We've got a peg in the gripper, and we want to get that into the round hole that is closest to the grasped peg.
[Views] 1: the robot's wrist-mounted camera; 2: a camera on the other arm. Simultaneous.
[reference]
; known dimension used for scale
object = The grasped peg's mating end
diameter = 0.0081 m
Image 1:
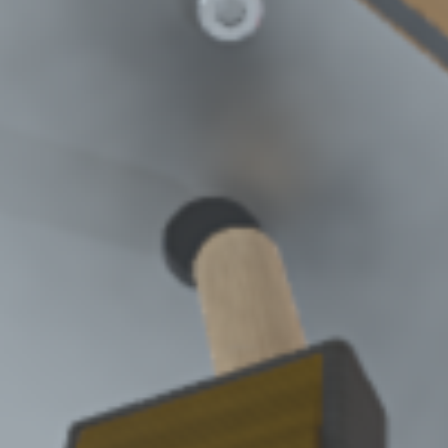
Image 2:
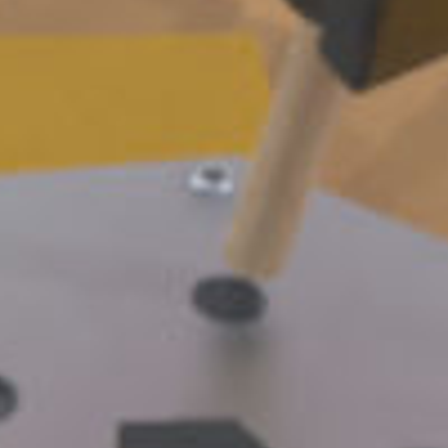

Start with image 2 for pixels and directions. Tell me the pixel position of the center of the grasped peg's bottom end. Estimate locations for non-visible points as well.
[254, 257]
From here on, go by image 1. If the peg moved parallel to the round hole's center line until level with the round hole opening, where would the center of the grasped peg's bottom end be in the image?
[237, 241]
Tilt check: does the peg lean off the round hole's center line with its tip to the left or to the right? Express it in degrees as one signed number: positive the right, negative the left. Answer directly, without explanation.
-6
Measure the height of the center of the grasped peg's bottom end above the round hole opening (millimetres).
7
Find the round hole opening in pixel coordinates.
[212, 244]
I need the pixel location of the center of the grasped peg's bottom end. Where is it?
[237, 267]
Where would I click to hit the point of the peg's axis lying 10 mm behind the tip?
[250, 319]
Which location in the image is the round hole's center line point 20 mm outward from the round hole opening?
[210, 331]
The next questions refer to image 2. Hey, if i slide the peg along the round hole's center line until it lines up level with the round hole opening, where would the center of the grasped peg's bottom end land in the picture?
[247, 297]
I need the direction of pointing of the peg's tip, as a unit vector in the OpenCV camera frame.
[-0.08, 0.65, 0.75]
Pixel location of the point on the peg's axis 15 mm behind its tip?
[285, 167]
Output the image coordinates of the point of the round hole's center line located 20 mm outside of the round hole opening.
[249, 172]
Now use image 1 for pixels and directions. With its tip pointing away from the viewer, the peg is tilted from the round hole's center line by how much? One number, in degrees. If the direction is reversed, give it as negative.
-5
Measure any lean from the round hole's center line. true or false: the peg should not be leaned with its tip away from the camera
false
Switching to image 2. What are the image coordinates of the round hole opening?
[229, 299]
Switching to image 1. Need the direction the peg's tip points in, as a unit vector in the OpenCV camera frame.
[-0.21, -0.25, 0.94]
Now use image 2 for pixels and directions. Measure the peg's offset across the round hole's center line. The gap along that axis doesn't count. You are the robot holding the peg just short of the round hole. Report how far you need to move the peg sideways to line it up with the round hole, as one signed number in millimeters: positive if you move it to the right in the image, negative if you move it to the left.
-2 mm
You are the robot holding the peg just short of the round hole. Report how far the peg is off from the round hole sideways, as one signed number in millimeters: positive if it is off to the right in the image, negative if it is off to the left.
+2 mm
